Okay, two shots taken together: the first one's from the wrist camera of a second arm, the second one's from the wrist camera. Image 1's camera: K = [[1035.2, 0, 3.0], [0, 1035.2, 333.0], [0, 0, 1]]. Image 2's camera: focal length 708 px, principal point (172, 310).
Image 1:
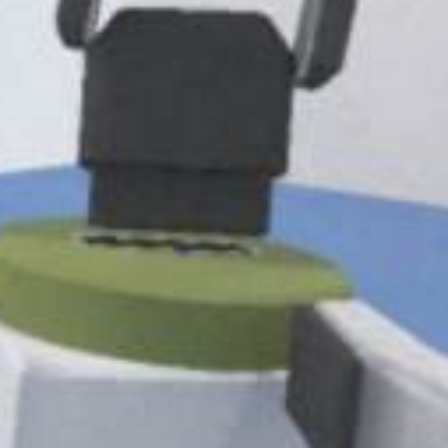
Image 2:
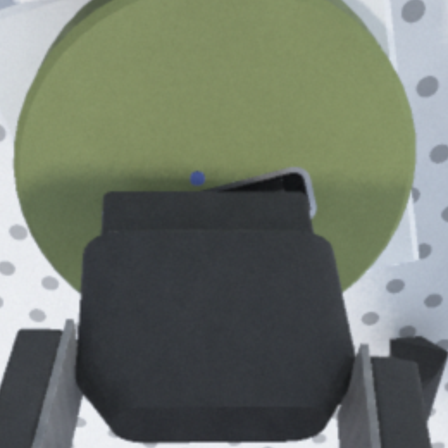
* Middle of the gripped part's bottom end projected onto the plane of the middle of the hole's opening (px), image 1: (173, 249)
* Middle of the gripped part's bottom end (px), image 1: (176, 230)

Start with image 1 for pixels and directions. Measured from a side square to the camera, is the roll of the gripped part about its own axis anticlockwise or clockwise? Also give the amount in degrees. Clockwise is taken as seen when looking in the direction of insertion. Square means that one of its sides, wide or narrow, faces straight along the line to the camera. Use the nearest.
3° anticlockwise
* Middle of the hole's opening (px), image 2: (210, 218)
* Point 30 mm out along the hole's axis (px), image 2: (216, 360)

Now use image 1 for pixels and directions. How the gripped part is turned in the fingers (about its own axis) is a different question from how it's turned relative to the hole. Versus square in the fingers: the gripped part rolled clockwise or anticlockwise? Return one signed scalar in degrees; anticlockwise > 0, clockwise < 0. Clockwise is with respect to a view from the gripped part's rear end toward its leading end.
-2
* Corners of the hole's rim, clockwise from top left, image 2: (108, 219), (302, 169), (312, 216), (126, 262)
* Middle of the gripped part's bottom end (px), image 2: (204, 209)
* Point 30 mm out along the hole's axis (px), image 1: (193, 46)
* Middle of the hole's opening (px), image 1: (166, 244)

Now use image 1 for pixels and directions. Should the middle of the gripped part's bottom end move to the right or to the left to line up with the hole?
Left

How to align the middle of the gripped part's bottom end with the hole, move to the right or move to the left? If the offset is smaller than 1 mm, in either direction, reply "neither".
Left
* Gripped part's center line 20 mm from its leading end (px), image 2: (213, 330)

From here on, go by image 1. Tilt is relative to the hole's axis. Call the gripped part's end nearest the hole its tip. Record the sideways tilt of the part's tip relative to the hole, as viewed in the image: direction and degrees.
Right, 4°

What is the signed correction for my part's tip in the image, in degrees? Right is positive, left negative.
-4°

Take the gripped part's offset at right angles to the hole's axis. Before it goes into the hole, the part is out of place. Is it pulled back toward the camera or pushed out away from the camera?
Pulled back

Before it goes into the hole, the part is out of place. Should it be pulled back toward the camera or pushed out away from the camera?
Pushed out

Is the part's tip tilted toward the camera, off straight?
Yes.

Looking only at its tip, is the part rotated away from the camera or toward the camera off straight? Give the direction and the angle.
Toward the camera, 15°

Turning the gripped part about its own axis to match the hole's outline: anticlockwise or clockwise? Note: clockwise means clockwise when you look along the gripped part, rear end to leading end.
Anticlockwise
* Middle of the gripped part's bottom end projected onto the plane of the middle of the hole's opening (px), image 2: (203, 199)

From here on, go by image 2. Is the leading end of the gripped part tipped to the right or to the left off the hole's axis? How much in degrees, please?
2° left

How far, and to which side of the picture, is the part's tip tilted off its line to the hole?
2° to the left

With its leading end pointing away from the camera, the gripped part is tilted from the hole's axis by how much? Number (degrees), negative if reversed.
-16
